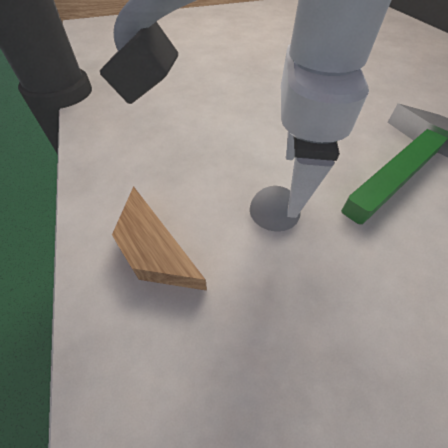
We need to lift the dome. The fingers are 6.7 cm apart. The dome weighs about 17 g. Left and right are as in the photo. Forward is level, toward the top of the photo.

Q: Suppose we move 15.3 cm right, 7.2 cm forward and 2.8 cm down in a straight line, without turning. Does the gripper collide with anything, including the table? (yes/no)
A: yes
